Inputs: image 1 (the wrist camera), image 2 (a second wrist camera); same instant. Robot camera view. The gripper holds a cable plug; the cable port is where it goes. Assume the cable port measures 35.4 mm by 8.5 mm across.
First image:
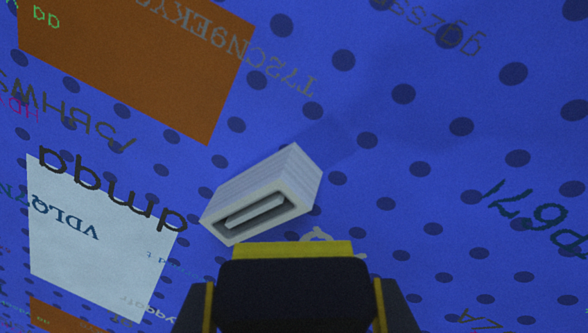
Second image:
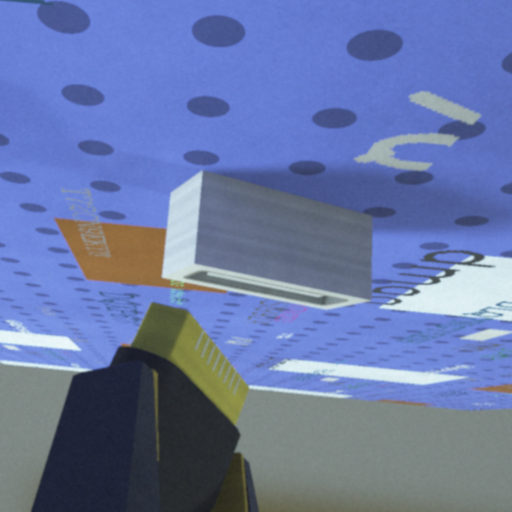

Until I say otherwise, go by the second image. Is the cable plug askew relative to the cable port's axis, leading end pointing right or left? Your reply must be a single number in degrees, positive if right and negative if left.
+17
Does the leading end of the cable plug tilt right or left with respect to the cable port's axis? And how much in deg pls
Right, 17°
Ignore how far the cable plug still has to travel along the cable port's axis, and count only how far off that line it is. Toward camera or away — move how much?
16 mm away from the camera.
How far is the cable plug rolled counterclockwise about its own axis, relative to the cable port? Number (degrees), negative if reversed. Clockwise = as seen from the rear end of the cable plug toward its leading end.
-39
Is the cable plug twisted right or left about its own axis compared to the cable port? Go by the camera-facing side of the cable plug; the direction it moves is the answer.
Right
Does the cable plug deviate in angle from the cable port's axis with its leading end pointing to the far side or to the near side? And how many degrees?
Far side, 10°
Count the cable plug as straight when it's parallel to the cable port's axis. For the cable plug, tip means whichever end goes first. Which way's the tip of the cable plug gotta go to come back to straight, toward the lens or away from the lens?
Toward
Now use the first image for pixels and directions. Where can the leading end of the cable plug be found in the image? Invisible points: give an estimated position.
(292, 251)
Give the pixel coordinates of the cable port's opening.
(251, 216)
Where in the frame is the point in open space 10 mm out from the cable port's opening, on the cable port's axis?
(241, 238)
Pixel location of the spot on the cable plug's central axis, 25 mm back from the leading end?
(294, 316)
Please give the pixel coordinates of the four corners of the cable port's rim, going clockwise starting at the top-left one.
(211, 224), (279, 189), (296, 206), (227, 238)
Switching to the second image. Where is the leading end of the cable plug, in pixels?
(205, 348)
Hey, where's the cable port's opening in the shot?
(267, 289)
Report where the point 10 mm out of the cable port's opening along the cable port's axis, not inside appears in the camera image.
(264, 335)
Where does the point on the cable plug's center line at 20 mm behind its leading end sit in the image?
(161, 452)
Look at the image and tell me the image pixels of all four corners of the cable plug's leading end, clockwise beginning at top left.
(149, 300), (189, 310), (251, 387), (217, 377)
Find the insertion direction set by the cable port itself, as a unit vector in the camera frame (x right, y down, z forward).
[0.10, -0.96, 0.28]
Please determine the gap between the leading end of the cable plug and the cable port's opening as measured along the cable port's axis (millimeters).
16 mm
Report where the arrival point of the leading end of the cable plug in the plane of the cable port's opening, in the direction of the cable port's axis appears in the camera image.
(211, 266)
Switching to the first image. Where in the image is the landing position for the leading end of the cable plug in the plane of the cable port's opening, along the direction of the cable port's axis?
(304, 214)
